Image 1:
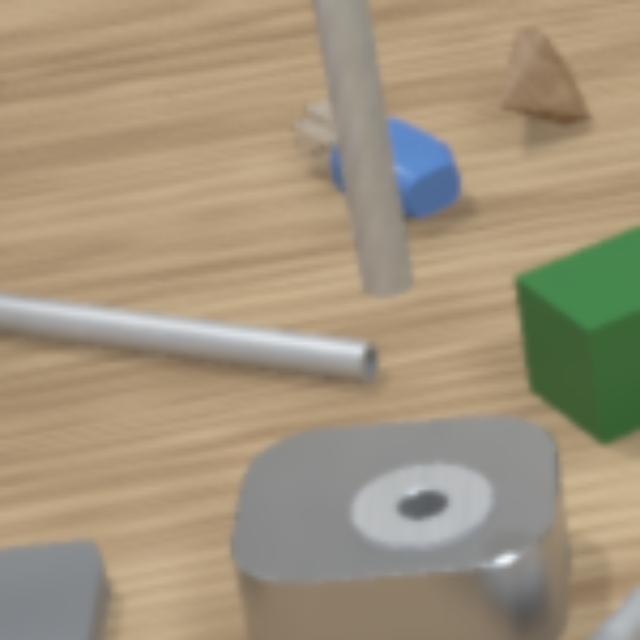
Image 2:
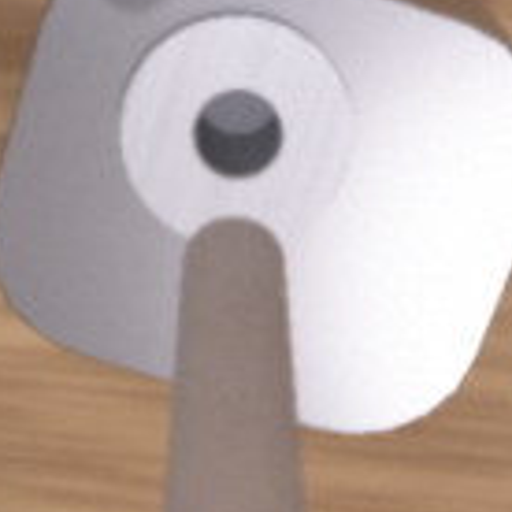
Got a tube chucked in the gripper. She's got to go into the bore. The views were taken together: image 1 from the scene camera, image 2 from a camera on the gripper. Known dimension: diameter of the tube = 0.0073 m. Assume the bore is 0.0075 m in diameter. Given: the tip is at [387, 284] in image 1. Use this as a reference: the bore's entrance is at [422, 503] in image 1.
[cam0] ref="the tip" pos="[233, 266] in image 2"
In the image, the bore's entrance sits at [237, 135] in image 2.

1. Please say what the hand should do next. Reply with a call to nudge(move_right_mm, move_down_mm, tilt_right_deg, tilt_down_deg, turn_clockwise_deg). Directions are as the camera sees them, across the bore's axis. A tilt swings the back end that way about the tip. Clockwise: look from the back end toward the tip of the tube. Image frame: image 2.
nudge(0.1, -0.1, 0, 0, 0)
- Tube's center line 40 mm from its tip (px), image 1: [345, 35]
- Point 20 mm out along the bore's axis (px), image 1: [404, 391]
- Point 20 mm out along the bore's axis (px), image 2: [236, 195]
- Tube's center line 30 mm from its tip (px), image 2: [233, 427]
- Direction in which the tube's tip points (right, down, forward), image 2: [-0.02, -0.41, 0.91]
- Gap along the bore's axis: 38 mm
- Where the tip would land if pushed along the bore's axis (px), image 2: [236, 135]
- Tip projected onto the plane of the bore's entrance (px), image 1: [423, 503]
